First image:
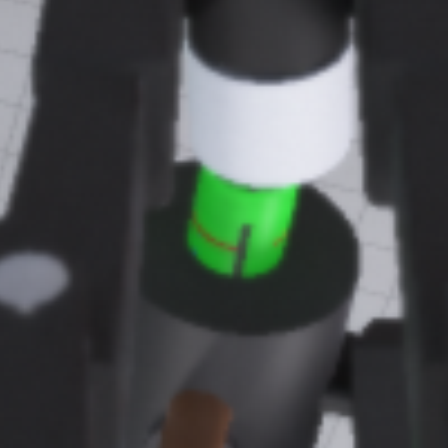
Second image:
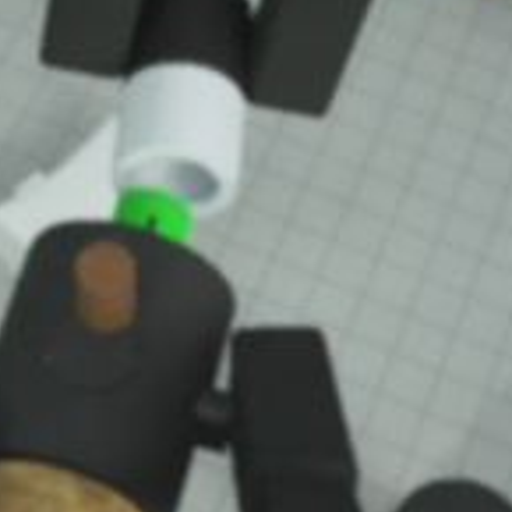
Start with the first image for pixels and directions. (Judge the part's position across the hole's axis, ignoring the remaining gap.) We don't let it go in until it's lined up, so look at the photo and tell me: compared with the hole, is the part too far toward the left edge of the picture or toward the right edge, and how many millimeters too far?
Toward the left edge, 1.5 mm
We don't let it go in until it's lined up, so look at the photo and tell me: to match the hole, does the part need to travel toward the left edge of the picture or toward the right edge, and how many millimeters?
Toward the right edge, 1.5 mm
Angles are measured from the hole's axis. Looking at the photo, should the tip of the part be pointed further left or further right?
It should be pointed further left.
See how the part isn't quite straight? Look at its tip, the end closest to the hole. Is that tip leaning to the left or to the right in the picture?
Right
